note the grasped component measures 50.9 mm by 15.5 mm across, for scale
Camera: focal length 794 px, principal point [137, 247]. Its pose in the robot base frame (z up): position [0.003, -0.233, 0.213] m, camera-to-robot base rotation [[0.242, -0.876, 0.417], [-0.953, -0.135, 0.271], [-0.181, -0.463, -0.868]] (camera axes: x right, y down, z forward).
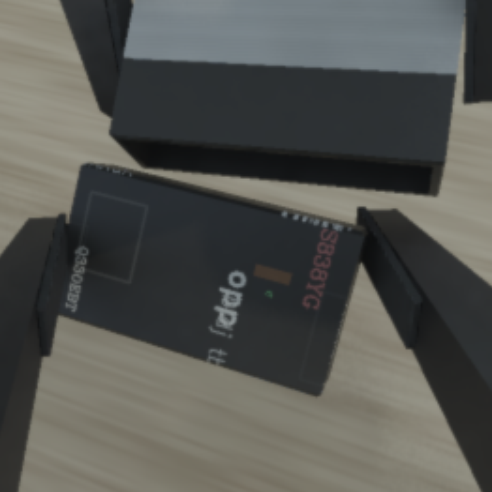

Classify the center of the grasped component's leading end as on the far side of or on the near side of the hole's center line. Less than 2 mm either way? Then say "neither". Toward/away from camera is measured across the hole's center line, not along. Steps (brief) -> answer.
Leading end at [225, 194], hole at [273, 167]
Gap along the axis ≈ 5.3 mm
Pushed straight in, it lands at [230, 166]
Its miss has a component of 5.5 px to the far side
Scale that way ≈ 1.5 px/mm
Offset = 5.5 / 1.5 = 3.7 mm
Answer: Far side
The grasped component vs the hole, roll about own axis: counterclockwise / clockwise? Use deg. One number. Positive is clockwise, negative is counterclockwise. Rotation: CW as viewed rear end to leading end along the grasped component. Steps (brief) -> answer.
Across its leading end, its midline runs from [100, 163] to [363, 228]
Matched to the hole, that would run from [102, 163] to [363, 229]
So it's rolled about 2° clockwise
Answer: 2
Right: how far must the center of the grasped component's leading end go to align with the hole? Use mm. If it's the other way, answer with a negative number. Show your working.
Leading end at [225, 194], hole at [273, 167]
Gap along the axis ≈ 5.3 mm
Pushed straight in, it lands at [230, 166]
Its miss has a component of 42.8 px left
Scale that way ≈ 5.67 px/mm
Offset = 42.8 / 5.67 = 7.5 mm
Answer: 7.5
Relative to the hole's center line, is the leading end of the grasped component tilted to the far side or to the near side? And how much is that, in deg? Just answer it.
Near side, 16°
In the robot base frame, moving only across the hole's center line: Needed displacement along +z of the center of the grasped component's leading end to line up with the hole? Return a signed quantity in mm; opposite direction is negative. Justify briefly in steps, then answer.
Move right ≈ 7.5 mm, along [0.04, -0.99, -0.14]
Move to the far side ≈ -3.7 mm, along [0.29, 0.15, -0.95]
z: 7.5 × -0.14 + -3.7 × -0.95 = 2.5 mm
Answer: 2.5
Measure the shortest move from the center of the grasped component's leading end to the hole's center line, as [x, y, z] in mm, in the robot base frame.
[-0.7, -8.0, 2.4]
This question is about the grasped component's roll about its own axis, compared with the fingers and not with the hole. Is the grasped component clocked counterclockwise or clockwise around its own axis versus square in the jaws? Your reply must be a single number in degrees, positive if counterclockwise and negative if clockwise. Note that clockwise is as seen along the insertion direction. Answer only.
18
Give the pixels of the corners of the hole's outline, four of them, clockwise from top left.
[119, 139], [433, 166], [428, 194], [147, 167]
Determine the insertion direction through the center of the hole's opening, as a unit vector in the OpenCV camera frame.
[0.18, -0.97, 0.14]
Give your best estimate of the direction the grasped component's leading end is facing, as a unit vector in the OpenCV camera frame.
[0.22, -0.96, -0.15]
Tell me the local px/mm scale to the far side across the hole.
1.6
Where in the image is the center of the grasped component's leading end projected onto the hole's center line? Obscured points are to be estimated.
[268, 196]
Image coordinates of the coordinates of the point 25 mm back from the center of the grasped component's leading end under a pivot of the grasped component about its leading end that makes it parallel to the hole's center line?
[202, 332]
